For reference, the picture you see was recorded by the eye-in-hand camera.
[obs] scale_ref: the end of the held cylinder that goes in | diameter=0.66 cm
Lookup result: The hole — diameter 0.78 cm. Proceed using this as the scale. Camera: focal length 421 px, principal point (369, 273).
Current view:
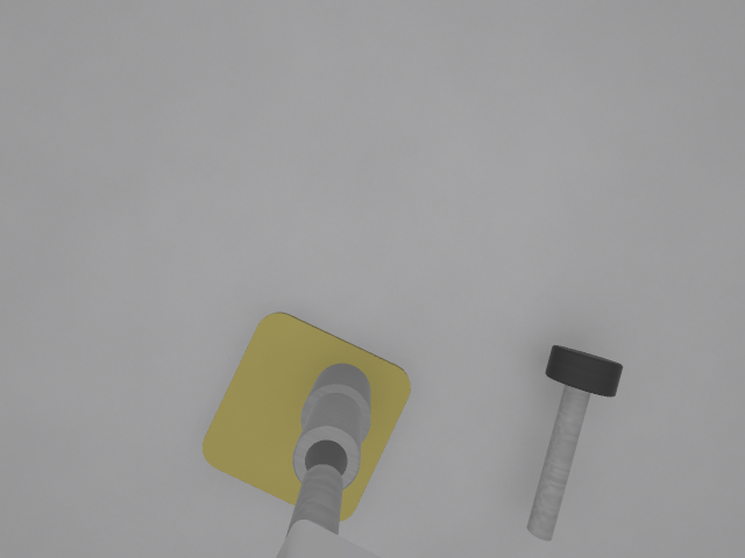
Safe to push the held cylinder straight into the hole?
Yes. It's lined up and straight, so push it straight in.
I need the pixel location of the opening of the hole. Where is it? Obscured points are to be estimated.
(326, 461)
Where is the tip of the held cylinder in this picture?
(322, 484)
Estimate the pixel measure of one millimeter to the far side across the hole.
5.5
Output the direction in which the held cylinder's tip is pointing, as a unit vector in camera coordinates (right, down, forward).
[-0.01, -0.01, 1.00]
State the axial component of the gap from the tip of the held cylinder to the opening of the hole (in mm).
8.8 mm
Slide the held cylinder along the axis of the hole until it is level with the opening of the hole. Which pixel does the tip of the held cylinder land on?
(328, 460)
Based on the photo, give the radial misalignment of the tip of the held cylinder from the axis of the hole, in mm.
0.4 mm
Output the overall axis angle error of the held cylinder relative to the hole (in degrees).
0.7°
